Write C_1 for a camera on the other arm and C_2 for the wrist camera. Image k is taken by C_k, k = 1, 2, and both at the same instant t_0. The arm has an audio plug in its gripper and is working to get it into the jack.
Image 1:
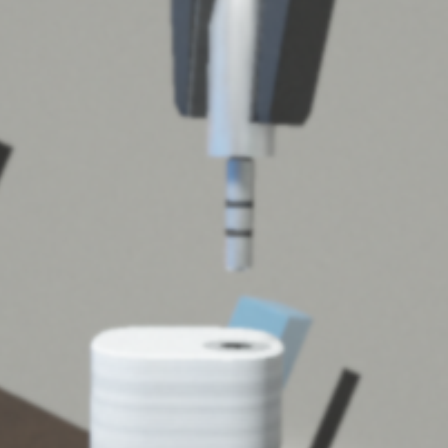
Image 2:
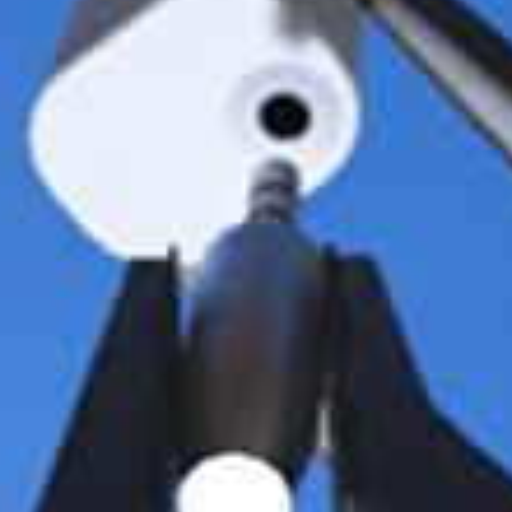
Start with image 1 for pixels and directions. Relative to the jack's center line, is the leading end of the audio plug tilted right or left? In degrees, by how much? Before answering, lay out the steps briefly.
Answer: Leading end at (238, 270)
30 mm back along its center line: (244, 24)
If it were straight, that would be at (242, 24)
The difference has a component of 1.5 px right
At about 8.21 px/mm, that's 1.5 / 8.21 = 0.2 mm
Its rear end leans asin(0.2 / 30) = 0° that way
So: 0°
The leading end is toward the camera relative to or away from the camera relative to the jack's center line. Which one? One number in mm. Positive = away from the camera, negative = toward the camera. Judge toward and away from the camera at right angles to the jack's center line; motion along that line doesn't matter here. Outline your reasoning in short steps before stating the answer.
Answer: Image 1: leading end at (238, 270), jack at (236, 346)
Image 2: leading end at (277, 176), jack at (284, 116)
Let g be the gap along the axis, d the offset away from image 1's camera, and s the offset to the right in image 1
s ≈ 0.0 mm
In image 1 it looks 9.2 mm out along the axis: 0.98 g + 0.19 d = 9.2
In image 2 it looks 4.1 mm out along the axis: 0.44 g - 0.67 d - 0.6 s = 4.1
Solving: g = 9.4 mm, d = 0.0 mm
So: 0.0
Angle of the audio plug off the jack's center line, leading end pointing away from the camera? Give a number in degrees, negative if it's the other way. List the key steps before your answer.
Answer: If it were straight, the audio plug would be seen about 84° from end-on
It's seen about 84° from end-on
Its rear end leans 84 - 84 = 0°
So: 0
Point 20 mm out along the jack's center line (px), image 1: (239, 184)
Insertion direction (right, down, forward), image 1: [-0.02, 1.00, 0.06]
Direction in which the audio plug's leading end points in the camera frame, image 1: [-0.02, 1.00, 0.05]
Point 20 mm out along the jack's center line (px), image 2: (266, 255)
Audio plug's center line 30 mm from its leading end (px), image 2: (244, 429)
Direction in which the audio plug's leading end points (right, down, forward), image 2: [0.07, -0.28, 0.96]
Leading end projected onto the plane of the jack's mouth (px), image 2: (284, 116)
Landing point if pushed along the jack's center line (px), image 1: (236, 346)
